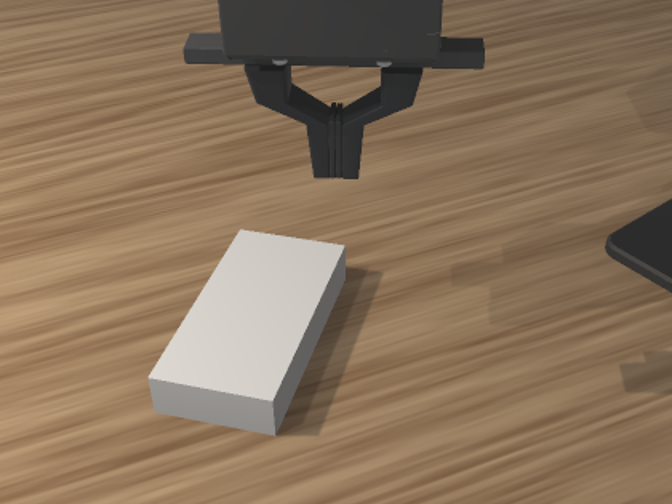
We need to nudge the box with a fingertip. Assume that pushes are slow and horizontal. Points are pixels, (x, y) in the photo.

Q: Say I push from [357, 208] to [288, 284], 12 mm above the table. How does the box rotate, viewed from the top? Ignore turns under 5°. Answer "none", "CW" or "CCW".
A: none
